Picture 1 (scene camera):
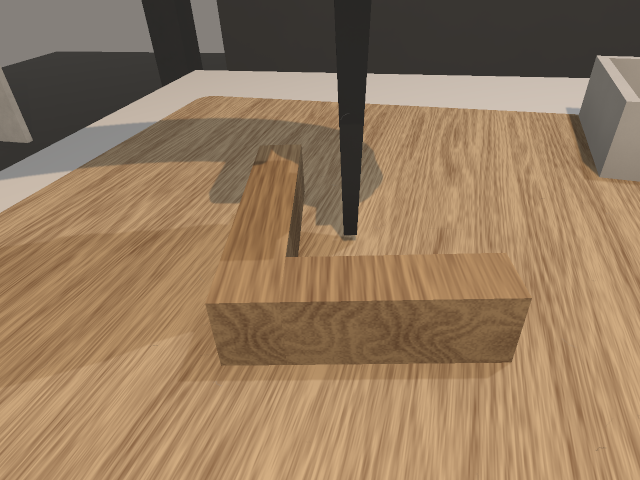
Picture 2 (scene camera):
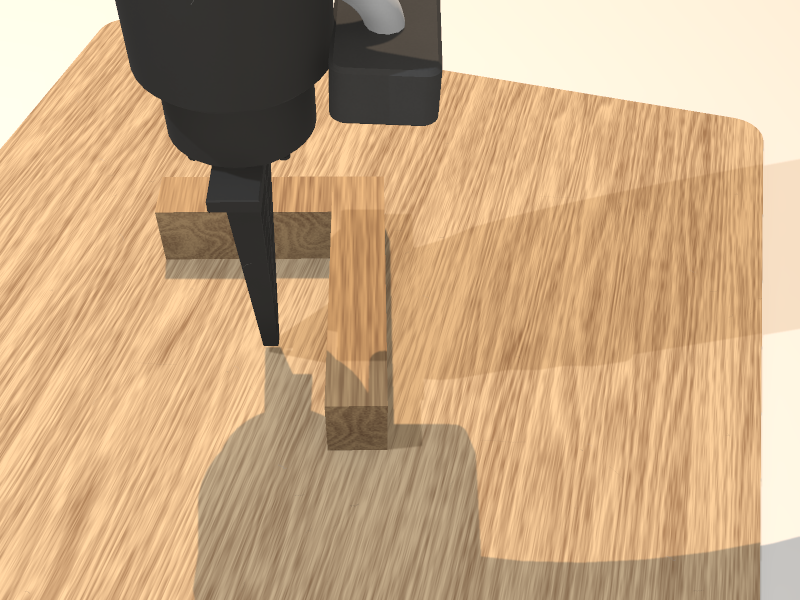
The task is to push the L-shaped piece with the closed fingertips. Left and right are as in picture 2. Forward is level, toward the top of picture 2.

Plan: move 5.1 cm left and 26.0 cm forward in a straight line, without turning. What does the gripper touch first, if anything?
The L-shaped piece
